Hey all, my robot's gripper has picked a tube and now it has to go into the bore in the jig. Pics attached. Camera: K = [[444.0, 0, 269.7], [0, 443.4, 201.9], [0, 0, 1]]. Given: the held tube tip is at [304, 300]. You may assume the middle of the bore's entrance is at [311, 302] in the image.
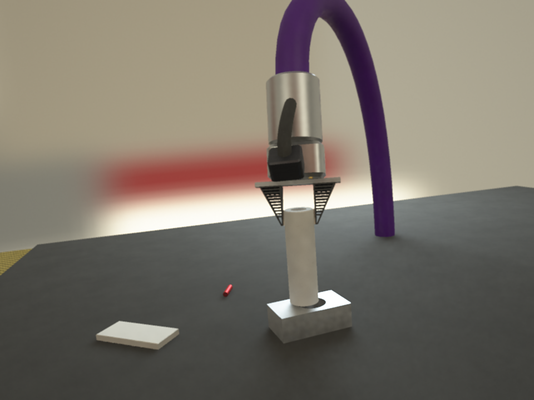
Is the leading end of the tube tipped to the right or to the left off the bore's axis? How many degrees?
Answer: 0°

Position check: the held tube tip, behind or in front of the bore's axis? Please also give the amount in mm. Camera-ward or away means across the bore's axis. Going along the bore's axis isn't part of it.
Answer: Can't tell exactly from this view: probably between 5.0 mm in front and 8.0 mm behind. A closer look or another angle would help.

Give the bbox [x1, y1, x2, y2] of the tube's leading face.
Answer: [289, 295, 318, 306]

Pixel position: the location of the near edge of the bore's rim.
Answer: [311, 308]

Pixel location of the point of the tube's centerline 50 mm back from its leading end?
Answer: [301, 260]

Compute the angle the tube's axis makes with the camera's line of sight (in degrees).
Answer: 68°

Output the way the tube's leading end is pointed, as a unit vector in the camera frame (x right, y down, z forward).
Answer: [0.07, 0.99, 0.15]

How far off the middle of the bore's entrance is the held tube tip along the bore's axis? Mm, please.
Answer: 1.4 mm

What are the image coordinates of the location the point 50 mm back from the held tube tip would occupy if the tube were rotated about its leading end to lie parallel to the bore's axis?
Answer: [301, 260]

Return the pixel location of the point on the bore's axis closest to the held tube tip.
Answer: [311, 301]
